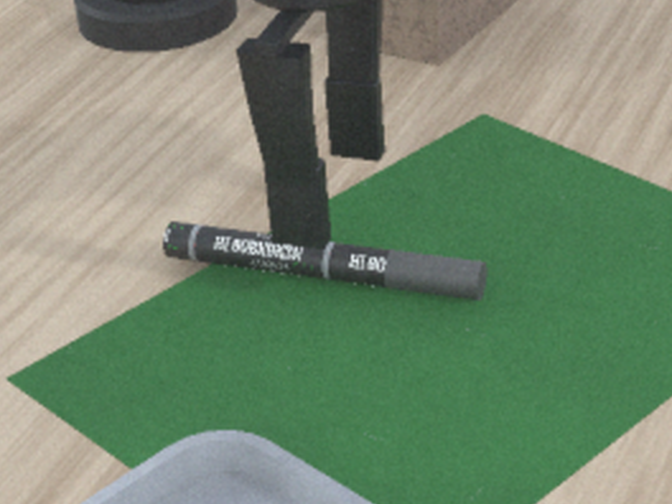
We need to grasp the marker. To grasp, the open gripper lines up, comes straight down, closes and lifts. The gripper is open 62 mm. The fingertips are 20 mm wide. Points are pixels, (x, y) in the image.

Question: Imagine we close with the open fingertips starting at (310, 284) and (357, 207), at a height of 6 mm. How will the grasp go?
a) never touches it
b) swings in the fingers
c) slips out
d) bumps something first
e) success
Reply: e
